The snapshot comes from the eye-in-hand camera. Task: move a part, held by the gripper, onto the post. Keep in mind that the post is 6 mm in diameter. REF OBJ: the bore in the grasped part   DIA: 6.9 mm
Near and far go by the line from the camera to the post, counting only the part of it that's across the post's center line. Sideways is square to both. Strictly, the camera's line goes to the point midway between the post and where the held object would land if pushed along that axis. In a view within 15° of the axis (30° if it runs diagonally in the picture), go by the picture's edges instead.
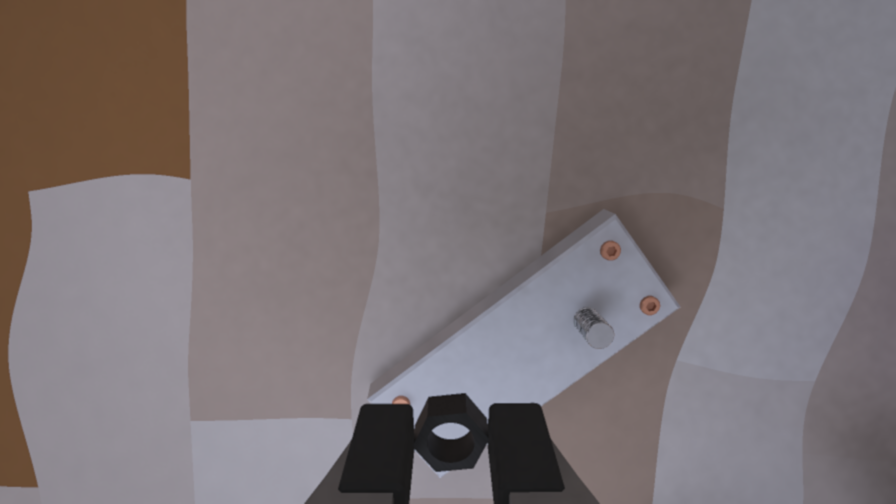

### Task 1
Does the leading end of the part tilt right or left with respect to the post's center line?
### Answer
right
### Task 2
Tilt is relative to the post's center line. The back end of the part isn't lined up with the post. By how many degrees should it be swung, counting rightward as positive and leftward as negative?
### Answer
+5°
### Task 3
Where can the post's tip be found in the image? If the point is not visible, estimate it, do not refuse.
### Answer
(600, 336)
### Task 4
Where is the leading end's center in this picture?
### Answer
(450, 420)
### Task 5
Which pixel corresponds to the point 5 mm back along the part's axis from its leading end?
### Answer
(450, 442)
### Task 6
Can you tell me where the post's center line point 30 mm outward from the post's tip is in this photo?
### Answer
(672, 418)
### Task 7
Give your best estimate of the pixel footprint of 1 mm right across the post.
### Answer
5.0
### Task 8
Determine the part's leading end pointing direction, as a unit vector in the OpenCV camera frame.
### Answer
[0.00, -0.31, 0.95]
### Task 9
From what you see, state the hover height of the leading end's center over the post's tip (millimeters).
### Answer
25.1 mm
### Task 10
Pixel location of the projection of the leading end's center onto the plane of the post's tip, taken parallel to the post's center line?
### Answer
(444, 350)
